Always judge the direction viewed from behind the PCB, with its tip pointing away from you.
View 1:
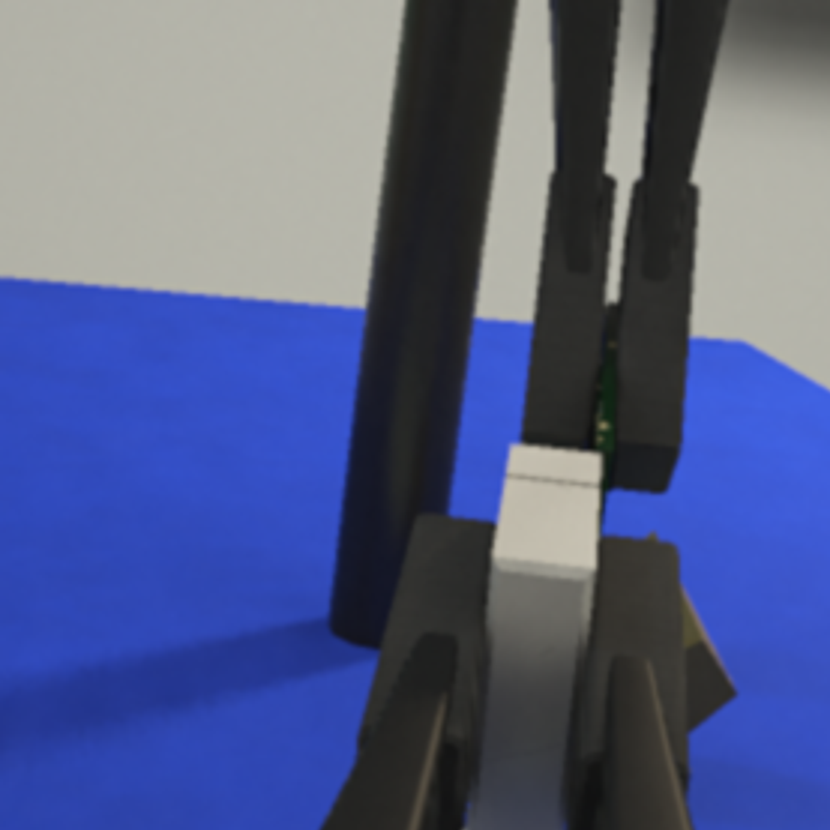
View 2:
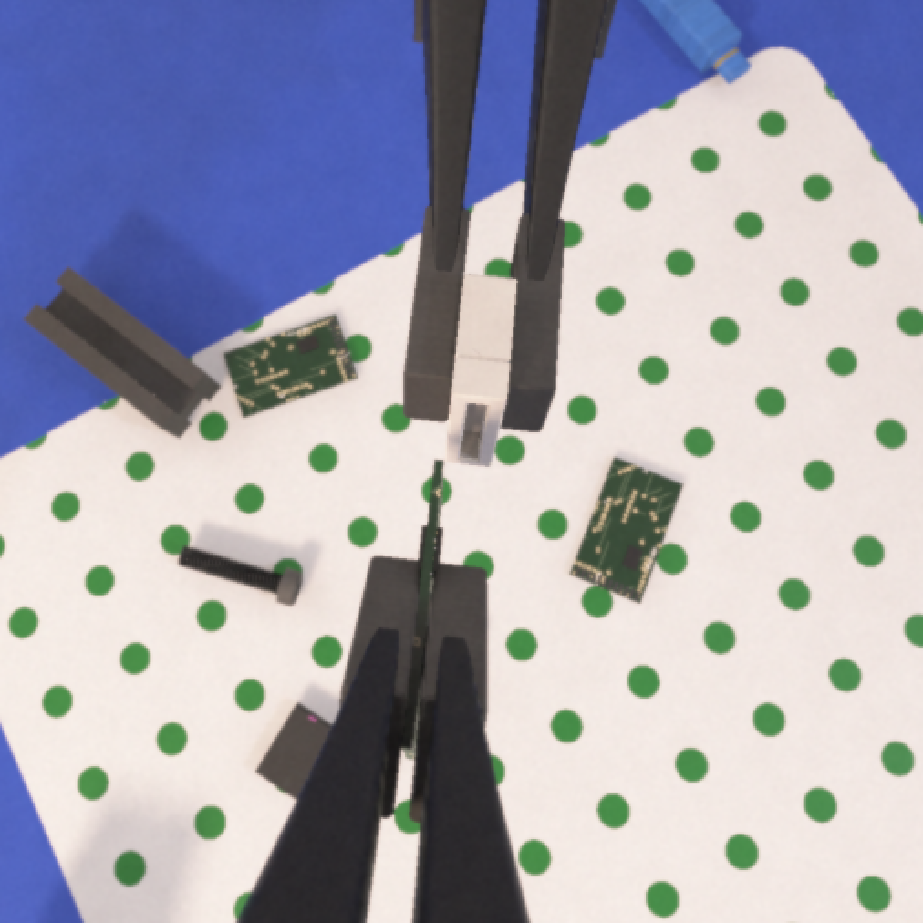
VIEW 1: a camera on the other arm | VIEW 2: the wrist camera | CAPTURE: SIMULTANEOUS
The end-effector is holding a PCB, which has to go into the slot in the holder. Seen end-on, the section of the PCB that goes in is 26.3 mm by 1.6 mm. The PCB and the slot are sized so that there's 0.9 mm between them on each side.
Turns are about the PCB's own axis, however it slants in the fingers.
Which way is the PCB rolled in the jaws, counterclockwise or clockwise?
Counterclockwise
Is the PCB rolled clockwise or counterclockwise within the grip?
Counterclockwise
